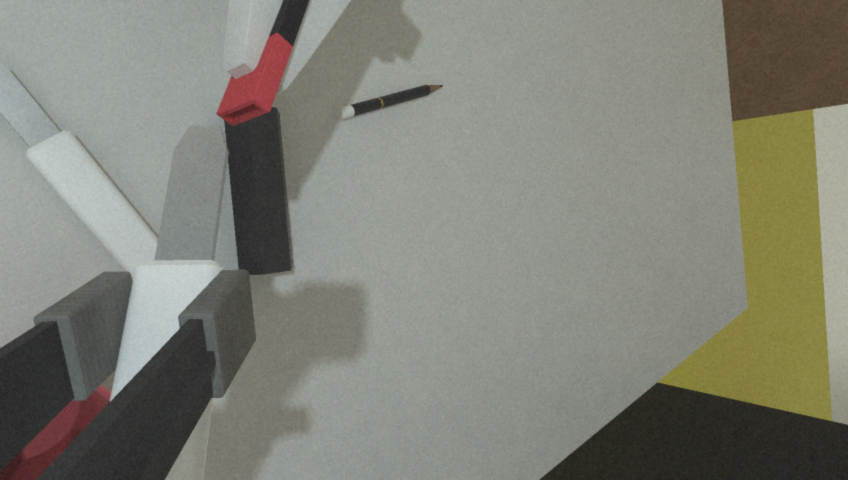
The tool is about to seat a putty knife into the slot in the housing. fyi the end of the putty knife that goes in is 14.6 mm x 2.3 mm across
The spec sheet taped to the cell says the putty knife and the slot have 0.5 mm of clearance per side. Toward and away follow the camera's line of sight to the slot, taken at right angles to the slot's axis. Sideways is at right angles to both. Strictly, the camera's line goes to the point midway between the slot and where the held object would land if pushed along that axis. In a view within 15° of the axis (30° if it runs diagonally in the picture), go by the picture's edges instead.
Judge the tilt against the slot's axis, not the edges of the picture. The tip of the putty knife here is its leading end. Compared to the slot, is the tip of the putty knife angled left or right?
Left.

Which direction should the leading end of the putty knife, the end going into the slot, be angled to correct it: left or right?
right

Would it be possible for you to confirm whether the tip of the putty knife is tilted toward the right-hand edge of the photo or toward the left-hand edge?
It is tilted toward the left-hand edge.

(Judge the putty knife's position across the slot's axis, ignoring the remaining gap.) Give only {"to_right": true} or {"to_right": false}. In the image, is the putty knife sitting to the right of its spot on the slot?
{"to_right": false}

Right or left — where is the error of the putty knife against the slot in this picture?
Left

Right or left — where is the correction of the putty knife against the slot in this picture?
Right

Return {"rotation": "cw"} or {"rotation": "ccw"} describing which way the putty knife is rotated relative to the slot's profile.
{"rotation": "cw"}

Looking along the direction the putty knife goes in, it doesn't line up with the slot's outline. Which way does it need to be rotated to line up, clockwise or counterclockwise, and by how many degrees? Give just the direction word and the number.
counterclockwise 36

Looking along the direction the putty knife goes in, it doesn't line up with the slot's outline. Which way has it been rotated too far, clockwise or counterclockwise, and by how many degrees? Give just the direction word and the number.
clockwise 36

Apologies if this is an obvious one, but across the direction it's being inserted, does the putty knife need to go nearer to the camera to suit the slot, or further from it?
further

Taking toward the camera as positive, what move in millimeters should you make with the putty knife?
-4.0 mm
